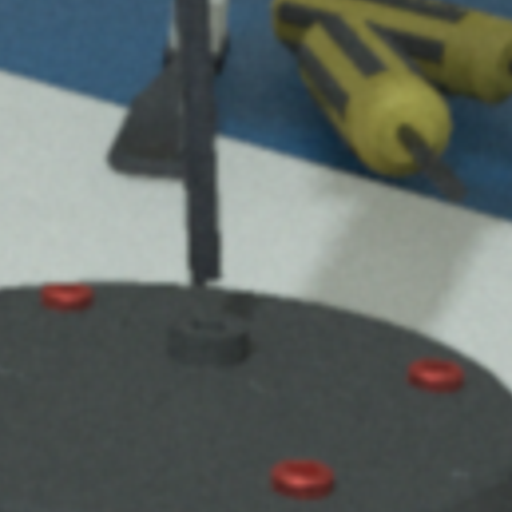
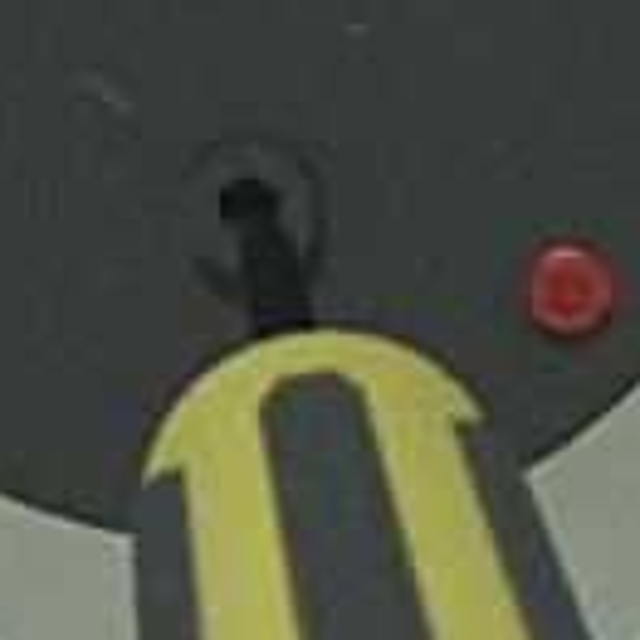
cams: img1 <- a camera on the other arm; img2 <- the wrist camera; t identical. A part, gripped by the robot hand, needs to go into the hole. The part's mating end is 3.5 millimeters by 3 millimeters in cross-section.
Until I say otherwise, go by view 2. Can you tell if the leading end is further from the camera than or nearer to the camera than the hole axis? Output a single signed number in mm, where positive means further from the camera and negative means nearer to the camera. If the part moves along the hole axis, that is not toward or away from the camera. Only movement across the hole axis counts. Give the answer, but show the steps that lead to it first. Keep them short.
View 2: leading end at (266, 247), hole at (248, 210)
View 1: leading end at (205, 281), hole at (209, 323)
Let g be the gap along the axis, d the offset away from view 2's camera, and s the offset to the right in view 2
s ≈ 1.4 mm
In view 2 it looks 1.8 mm out along the axis: 0.29 g + 0.96 d - 0.01 s = 1.8
In view 1 it looks 4.0 mm out along the axis: 0.95 g + 0.24 d + 0.19 s = 4.0
Solving: g = 3.7 mm, d = 0.8 mm
Answer: 0.8

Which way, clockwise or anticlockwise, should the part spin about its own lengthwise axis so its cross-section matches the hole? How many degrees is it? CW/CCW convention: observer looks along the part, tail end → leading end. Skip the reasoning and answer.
0°

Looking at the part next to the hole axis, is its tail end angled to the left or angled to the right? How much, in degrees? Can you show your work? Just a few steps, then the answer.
Leading end at (266, 247)
50 mm back along its center line: (347, 611)
If it were straight, that would be at (186, 617)
The difference has a component of 155.7 px to the right
At about 24.87 px/mm, that's 155.7 / 24.87 = 6.3 mm
Its tail end leans asin(6.3 / 50) = 7° that way, so its leading end points to the left
Answer: right, 7°

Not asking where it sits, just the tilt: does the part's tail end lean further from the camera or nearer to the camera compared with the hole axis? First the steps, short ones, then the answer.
If it were straight, the part would be seen about 18° from end-on
It's seen about 17° from end-on
Its tail end leans 18 - 17 = 1° nearer to the camera, so its leading end points further from the camera
Answer: nearer

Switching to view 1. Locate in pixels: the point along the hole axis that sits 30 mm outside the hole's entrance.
(231, 20)

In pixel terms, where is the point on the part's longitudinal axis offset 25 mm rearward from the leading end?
(193, 26)

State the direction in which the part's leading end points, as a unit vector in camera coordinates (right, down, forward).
[0.05, 0.99, 0.13]

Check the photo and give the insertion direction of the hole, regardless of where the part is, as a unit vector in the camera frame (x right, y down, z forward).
[-0.07, 0.98, 0.19]

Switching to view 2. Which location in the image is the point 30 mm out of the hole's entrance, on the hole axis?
(205, 389)

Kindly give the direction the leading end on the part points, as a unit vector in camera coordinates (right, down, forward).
[-0.11, -0.42, 0.90]

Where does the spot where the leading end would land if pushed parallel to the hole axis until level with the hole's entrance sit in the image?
(270, 227)

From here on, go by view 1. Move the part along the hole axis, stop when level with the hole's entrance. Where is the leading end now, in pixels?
(203, 318)

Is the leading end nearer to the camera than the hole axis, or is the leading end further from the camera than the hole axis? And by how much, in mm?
further, 1.5 mm
